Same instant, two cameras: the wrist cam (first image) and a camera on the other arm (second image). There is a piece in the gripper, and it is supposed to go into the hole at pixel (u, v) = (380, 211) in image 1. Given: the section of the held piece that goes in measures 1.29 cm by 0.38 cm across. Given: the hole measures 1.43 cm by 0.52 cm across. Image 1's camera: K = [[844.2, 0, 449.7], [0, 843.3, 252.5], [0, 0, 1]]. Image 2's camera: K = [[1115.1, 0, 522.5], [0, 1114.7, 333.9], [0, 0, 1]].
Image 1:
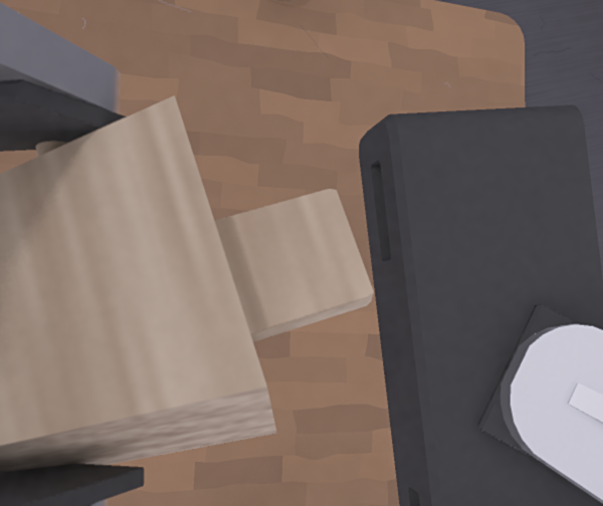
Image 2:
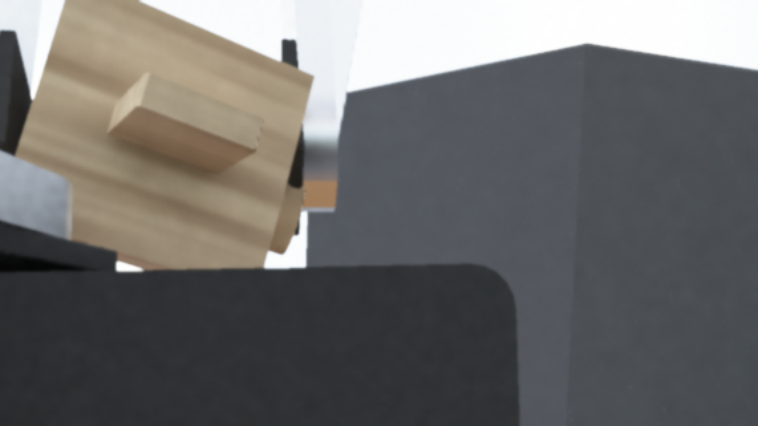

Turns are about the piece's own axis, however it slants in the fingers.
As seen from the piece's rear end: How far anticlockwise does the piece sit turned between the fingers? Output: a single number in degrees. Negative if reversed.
17
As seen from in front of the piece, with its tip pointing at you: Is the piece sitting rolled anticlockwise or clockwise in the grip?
clockwise
